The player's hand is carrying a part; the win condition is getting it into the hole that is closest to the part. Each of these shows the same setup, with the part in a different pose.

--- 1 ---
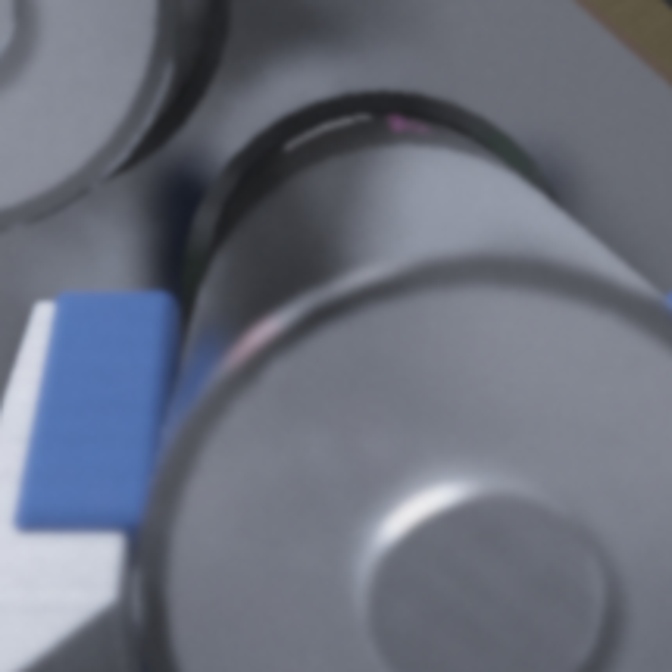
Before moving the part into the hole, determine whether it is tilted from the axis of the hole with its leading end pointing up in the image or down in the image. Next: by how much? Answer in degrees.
0°

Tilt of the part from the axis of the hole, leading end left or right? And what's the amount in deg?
0°

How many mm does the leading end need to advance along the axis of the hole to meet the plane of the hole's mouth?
Hard to tell when looking along the axis: about 0 to 7 mm. A look from the side would help.

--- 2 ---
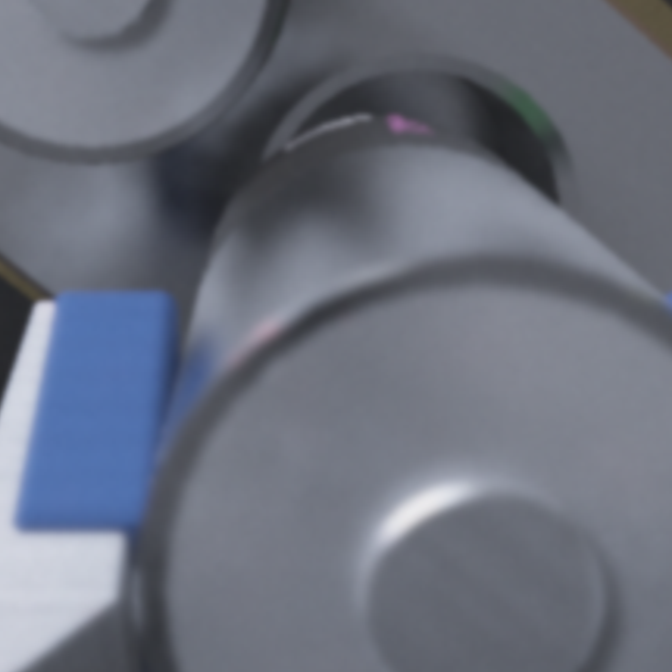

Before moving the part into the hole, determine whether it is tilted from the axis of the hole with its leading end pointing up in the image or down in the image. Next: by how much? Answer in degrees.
0°

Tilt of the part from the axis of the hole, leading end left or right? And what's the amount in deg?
3° right

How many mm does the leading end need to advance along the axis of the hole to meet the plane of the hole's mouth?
Hard to tell when looking along the axis: about 14 to 30 mm. A look from the side would help.

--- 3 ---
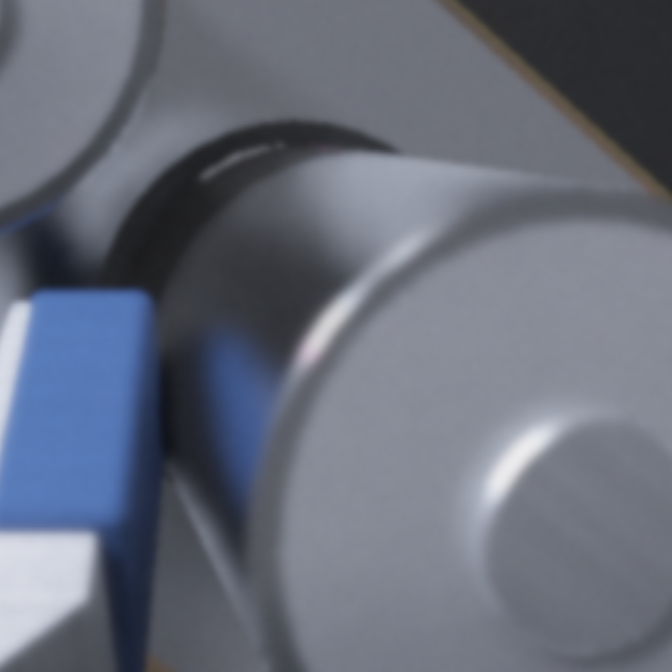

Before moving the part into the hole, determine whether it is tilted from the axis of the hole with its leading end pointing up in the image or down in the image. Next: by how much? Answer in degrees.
0°

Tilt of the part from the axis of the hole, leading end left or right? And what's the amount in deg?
0°

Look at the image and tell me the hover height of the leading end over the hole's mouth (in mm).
0.2

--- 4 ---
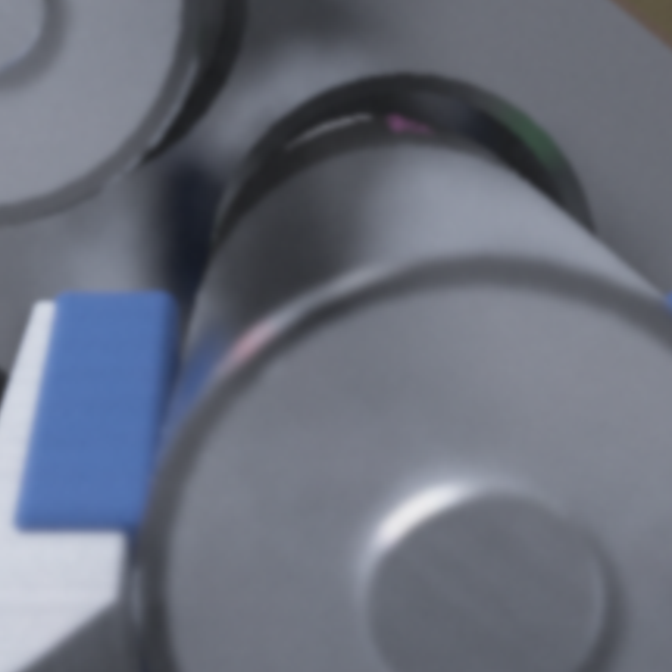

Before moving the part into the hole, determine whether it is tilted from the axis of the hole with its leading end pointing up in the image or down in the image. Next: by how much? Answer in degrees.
0°

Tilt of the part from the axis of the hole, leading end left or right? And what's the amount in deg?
0°

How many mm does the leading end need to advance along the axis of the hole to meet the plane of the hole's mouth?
Hard to tell when looking along the axis: about 0 to 9 mm. A look from the side would help.

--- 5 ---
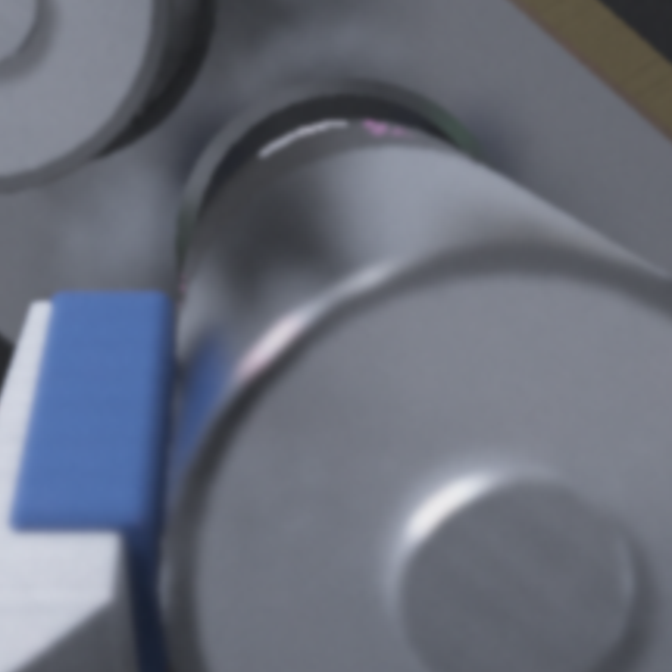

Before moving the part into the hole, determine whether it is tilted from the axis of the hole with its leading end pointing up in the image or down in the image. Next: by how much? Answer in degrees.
1° down

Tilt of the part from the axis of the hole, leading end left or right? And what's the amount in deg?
3° left

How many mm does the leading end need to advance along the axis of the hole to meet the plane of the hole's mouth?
Hard to tell when looking along the axis: about 13 to 28 mm. A look from the side would help.

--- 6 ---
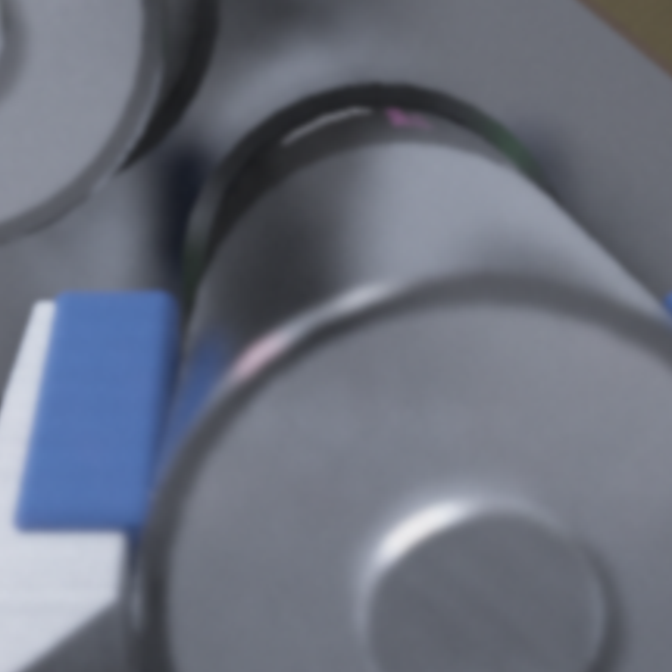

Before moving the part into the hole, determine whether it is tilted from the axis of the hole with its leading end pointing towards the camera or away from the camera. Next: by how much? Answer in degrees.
0°

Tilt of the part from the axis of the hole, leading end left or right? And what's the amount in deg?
0°

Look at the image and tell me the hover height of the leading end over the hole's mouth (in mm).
2.3

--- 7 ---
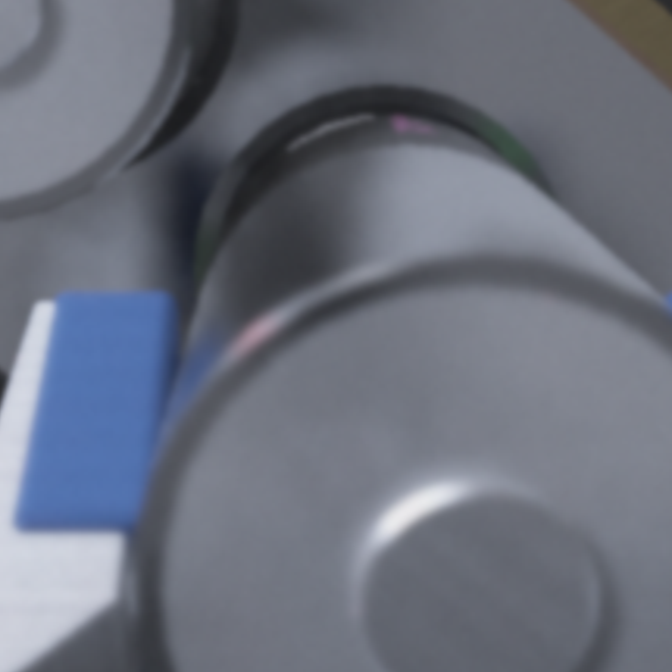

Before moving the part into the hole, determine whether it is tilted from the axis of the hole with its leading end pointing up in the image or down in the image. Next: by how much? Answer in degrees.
0°

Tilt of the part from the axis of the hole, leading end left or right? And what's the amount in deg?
0°

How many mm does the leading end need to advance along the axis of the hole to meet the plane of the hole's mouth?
Hard to tell when looking along the axis: about 0 to 13 mm. A look from the side would help.

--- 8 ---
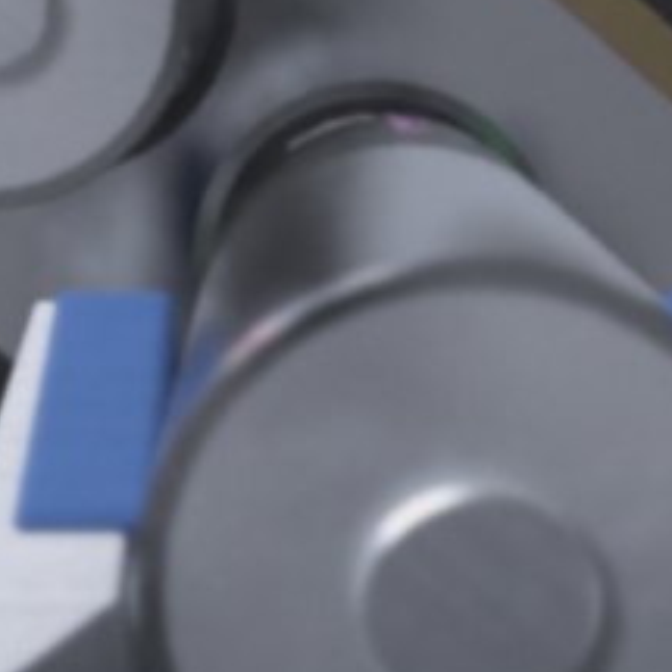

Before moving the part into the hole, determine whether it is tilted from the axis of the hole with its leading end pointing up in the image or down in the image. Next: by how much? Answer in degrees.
0°

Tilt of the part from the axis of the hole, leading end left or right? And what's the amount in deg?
0°

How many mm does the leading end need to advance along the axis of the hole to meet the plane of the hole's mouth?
Hard to tell when looking along the axis: about 4 to 18 mm. A look from the side would help.
